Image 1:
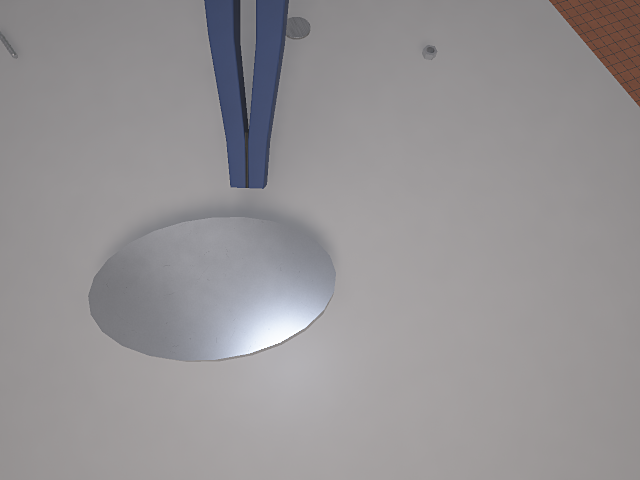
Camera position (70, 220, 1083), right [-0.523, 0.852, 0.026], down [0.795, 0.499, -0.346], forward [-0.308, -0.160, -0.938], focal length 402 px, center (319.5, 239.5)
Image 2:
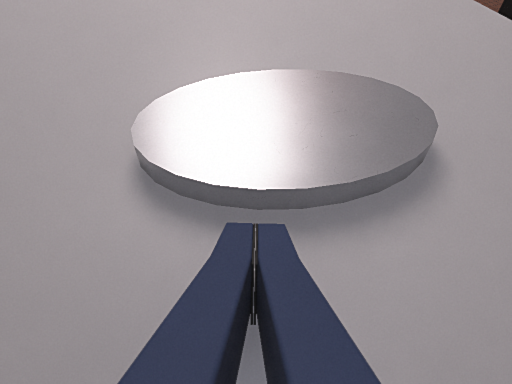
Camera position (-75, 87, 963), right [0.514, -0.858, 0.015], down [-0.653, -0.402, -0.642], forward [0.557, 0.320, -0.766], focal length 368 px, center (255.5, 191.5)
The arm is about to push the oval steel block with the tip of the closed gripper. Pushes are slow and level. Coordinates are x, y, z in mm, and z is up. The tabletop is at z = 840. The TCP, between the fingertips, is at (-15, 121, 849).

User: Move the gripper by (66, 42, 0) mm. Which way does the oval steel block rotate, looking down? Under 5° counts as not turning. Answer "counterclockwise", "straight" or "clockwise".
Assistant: clockwise
